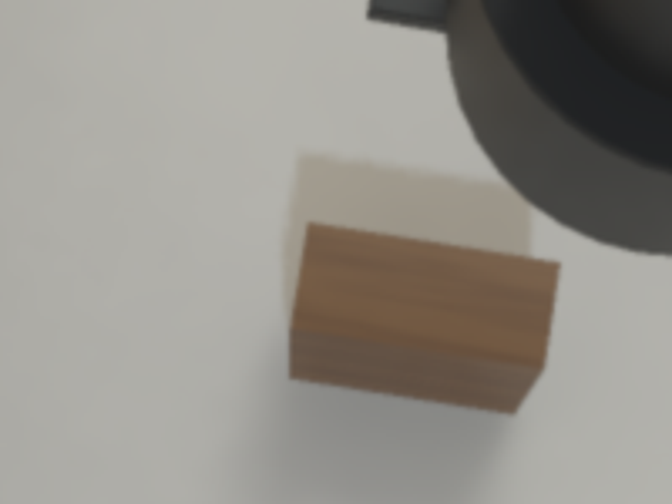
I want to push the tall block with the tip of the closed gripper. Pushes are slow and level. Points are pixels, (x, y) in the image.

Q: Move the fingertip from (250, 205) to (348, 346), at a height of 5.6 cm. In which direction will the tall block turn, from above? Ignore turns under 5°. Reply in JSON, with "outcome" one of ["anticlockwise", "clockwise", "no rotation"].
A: {"outcome": "anticlockwise"}
